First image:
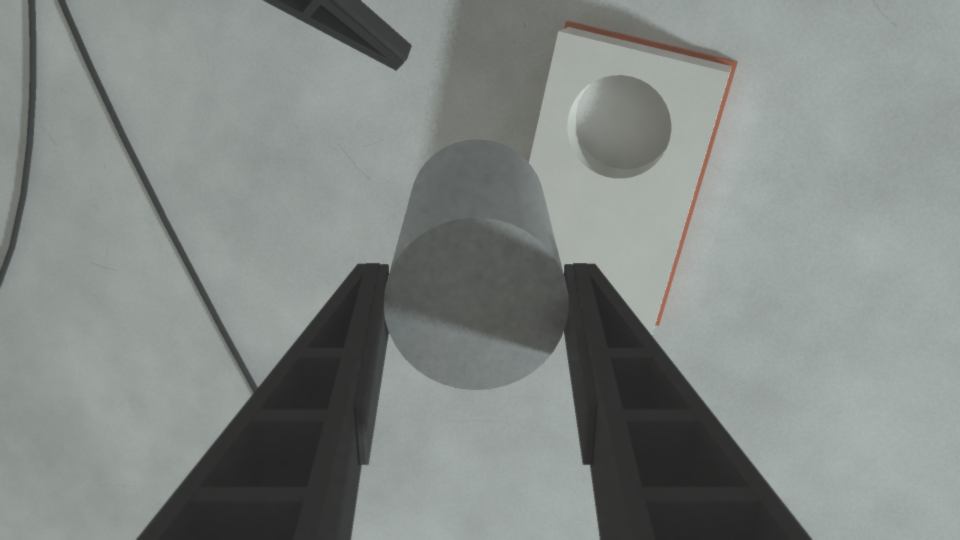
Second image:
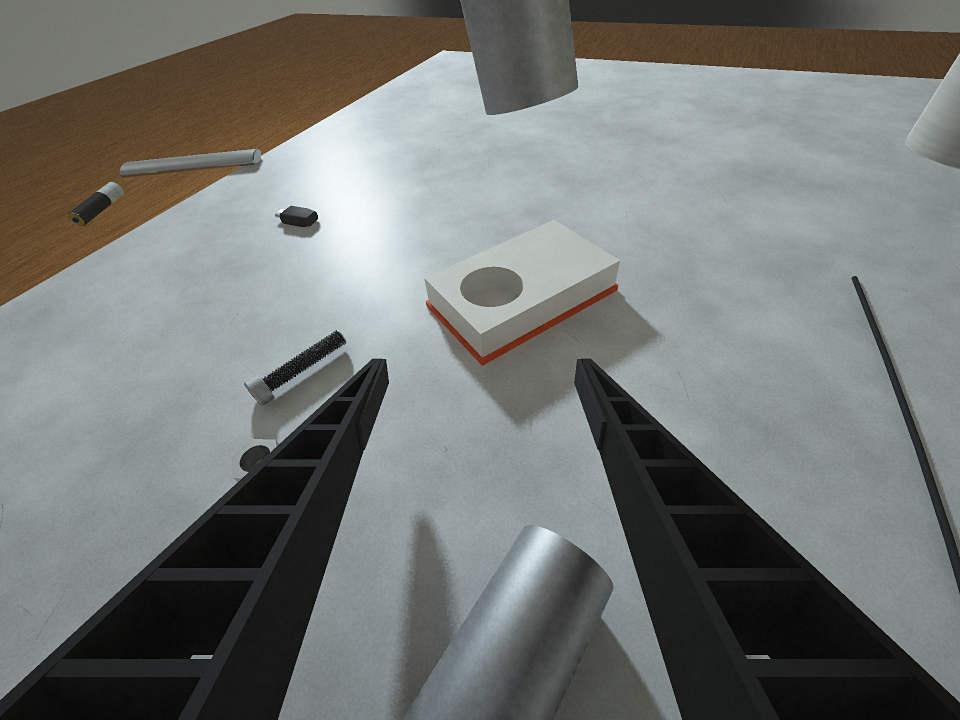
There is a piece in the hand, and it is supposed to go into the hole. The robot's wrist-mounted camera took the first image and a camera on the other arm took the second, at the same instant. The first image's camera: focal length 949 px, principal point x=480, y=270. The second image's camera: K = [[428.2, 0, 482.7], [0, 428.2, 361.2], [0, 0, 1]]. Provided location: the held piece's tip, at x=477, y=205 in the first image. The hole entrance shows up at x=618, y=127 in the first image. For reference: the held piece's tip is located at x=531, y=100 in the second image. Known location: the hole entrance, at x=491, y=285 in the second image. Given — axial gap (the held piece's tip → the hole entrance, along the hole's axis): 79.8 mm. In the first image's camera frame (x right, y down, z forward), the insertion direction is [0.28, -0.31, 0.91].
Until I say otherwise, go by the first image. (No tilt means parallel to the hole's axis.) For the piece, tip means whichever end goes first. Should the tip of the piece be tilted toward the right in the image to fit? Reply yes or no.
yes
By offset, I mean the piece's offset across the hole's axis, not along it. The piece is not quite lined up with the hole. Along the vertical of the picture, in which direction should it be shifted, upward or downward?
Upward
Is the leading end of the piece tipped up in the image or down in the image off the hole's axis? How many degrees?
0.3 degrees up
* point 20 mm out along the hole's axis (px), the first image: x=607, y=141
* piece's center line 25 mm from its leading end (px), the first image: x=476, y=241
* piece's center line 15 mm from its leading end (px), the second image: x=521, y=41
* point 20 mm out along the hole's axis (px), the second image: x=489, y=249
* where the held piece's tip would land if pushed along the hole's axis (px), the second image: x=526, y=298
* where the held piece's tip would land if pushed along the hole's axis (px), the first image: x=555, y=136
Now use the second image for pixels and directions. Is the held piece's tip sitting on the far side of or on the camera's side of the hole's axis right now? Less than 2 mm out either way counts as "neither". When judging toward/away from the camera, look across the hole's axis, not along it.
camera's side
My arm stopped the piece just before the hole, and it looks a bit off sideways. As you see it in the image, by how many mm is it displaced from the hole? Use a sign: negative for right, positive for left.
-15.9 mm
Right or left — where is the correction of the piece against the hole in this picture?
Left
